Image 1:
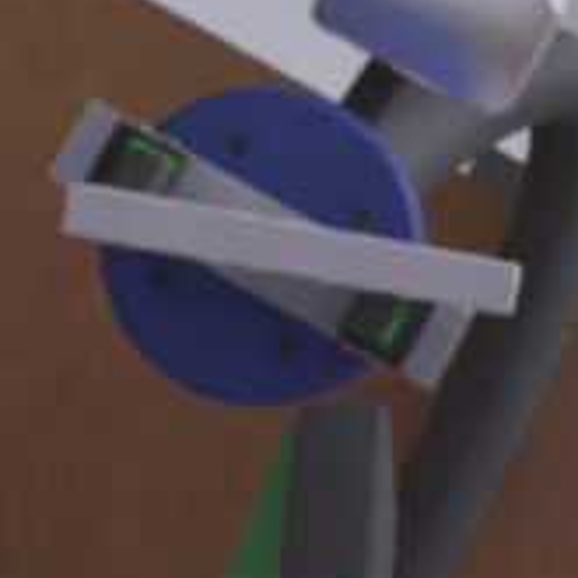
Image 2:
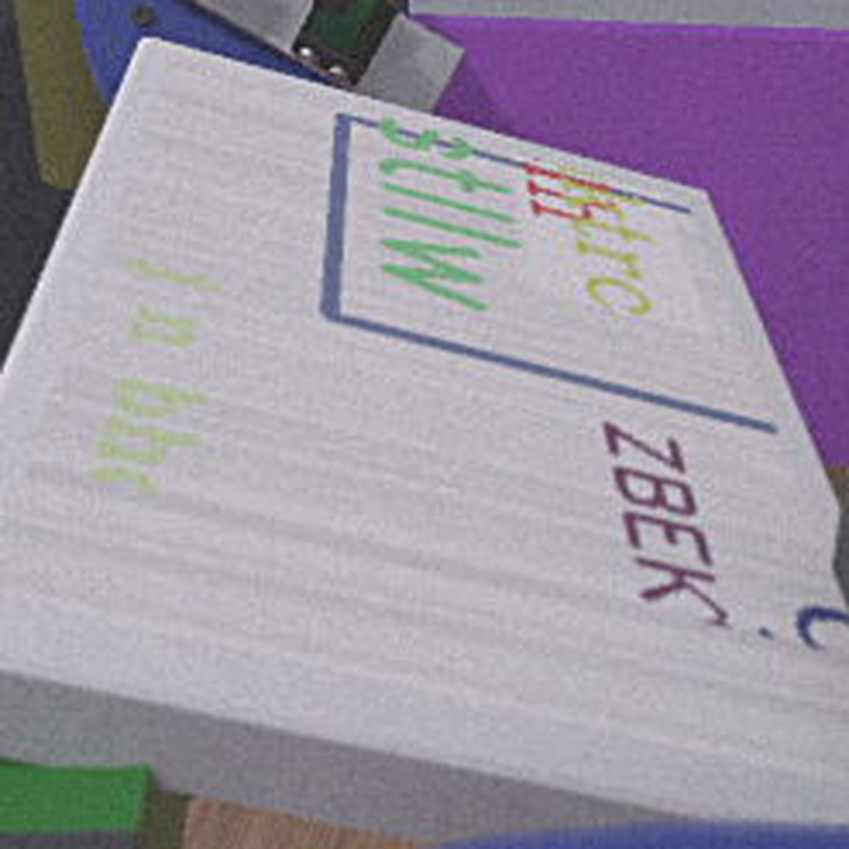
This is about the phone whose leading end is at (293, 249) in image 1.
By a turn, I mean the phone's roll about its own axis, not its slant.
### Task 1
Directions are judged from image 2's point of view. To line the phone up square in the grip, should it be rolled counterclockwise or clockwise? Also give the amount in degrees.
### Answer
Counterclockwise, 19 degrees

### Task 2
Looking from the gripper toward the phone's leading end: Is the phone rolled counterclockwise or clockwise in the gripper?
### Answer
Clockwise
